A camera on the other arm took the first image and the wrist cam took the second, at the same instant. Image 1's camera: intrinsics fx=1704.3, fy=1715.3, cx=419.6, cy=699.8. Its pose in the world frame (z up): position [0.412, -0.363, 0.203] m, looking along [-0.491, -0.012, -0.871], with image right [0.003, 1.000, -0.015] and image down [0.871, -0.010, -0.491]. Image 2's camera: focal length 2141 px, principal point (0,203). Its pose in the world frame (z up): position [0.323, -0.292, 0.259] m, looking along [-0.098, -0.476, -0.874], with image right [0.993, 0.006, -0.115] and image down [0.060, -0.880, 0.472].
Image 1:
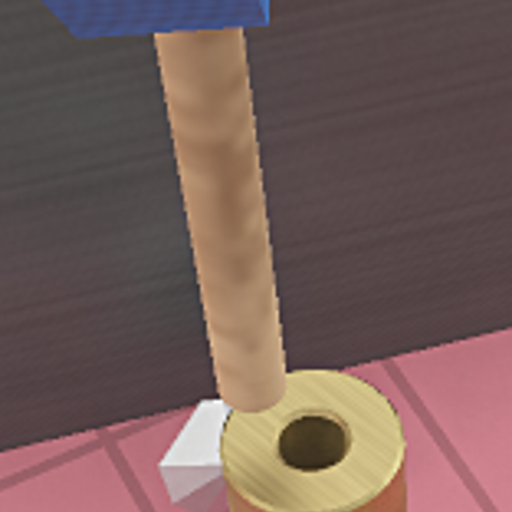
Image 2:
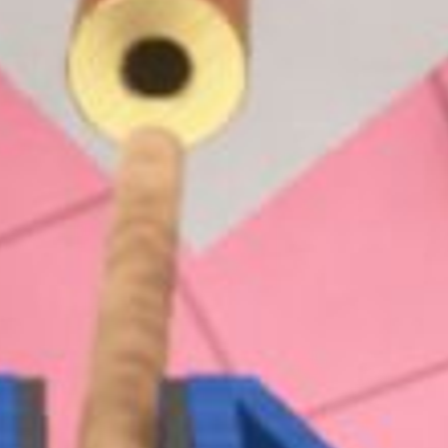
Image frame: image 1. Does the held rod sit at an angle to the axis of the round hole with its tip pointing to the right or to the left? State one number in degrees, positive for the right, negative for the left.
0
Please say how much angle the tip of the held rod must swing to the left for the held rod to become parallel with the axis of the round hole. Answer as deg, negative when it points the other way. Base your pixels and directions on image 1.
0
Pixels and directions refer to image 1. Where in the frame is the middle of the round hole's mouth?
(311,439)
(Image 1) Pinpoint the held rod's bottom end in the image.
(252,385)
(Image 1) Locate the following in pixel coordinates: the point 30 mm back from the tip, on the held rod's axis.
(209,104)
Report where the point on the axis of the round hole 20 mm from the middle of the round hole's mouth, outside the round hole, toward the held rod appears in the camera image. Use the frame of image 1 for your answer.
(293,279)
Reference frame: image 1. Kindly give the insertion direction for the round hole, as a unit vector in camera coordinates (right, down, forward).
[0.01, 0.49, 0.87]
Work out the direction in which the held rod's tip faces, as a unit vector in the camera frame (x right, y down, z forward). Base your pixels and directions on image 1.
[0.01, 0.49, 0.87]
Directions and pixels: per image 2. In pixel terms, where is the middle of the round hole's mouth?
(156,71)
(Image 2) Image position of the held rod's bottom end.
(152,153)
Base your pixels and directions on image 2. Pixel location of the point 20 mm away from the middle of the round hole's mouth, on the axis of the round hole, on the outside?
(144,173)
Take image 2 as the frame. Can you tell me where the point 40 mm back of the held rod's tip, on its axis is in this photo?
(123,405)
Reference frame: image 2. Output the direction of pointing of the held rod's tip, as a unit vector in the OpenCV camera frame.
[0.12, -0.47, 0.87]
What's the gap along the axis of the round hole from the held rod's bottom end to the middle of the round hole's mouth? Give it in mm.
8 mm
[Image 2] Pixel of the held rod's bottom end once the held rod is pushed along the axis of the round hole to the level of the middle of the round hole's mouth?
(157,116)
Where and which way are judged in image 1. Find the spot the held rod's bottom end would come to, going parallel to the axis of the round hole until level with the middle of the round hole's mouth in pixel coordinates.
(261,441)
